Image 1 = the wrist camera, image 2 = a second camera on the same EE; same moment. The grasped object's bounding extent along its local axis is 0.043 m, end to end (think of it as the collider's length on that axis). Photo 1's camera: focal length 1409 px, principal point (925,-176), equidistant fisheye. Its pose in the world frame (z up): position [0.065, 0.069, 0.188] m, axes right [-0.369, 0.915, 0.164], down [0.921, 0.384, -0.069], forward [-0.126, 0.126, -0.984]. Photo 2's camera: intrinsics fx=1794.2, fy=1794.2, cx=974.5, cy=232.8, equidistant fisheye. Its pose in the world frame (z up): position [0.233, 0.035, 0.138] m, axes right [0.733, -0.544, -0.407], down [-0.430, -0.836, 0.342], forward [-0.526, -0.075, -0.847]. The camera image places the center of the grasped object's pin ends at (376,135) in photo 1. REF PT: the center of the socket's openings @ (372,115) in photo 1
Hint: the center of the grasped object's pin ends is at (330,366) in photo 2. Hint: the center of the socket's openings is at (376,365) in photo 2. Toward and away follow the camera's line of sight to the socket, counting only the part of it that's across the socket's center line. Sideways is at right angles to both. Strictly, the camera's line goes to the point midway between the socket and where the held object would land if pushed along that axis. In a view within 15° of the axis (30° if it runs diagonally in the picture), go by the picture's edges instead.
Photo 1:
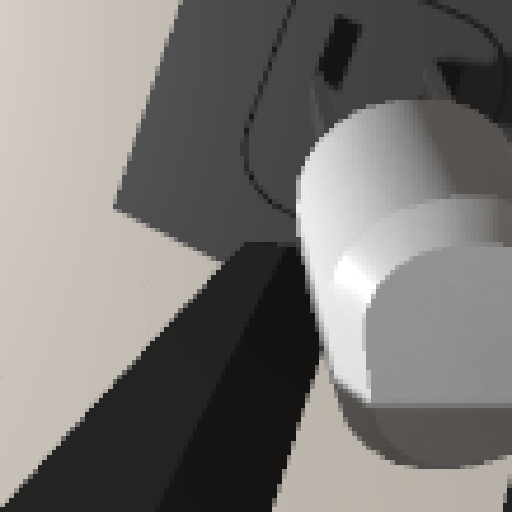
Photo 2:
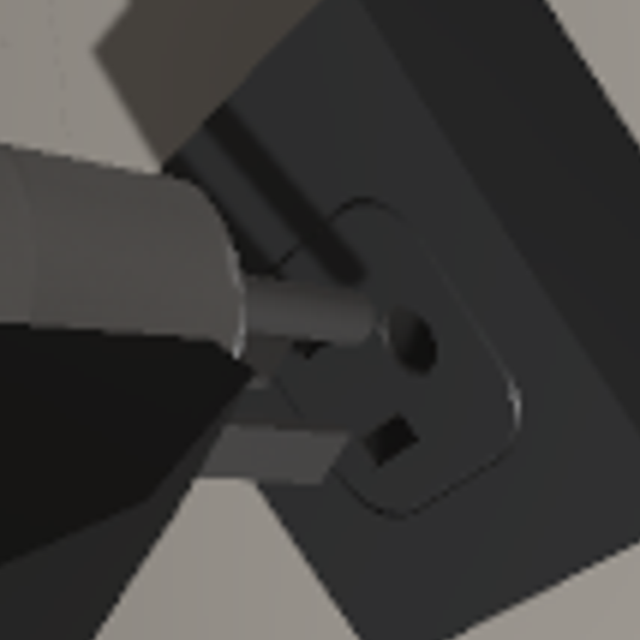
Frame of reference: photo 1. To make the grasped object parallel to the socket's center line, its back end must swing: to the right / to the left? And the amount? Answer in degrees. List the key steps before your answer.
Tip at (376,135)
30 mm back along its center line: (431,277)
If it were straight, that would be at (305,183)
The difference has a component of 113.0 px to the right
At about 10.41 px/mm, that's 113.0 / 10.41 = 10.9 mm
Its back end leans asin(10.9 / 30) = 21° that way, so its tip points to the left
Final answer: Left, 21°

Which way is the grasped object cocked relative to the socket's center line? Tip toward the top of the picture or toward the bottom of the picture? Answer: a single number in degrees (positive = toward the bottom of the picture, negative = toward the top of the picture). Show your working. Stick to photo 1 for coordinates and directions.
Tip at (376,135)
30 mm back along its center line: (431,277)
If it were straight, that would be at (305,183)
The difference has a component of 98.2 px toward the bottom of the picture
At about 10.67 px/mm, that's 98.2 / 10.67 = 9.2 mm
Its back end leans asin(9.2 / 30) = 18° that way, so its tip points toward the top of the picture
Final answer: -18

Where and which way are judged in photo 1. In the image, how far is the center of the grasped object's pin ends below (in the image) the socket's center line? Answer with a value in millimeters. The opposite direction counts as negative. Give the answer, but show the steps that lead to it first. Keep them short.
Tip at (376,135), socket at (372,115)
Gap along the axis ≈ 5.4 mm
Pushed straight in, it lands at (386,128)
Its miss has a component of 12.3 px toward the bottom of the picture
Scale that way ≈ 8.68 px/mm
Offset = 12.3 / 8.68 = 1.4 mm
Final answer: 1.4

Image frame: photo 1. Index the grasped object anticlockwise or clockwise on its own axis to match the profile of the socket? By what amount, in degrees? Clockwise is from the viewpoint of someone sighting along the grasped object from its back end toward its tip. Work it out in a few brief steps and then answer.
Across its tip, its midline runs from (314,142) to (437,128)
Matched to the socket, that would run from (317,118) to (433,151)
So it's rolled about 24° anticlockwise
Final answer: Clockwise, 24°
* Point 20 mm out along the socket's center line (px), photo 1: (330,141)
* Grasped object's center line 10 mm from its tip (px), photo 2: (246,356)
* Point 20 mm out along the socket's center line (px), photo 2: (230,455)
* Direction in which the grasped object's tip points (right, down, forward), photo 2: [0.49, 0.14, 0.86]
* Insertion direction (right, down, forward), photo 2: [0.41, -0.34, 0.85]
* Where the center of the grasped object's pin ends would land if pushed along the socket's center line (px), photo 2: (368,344)
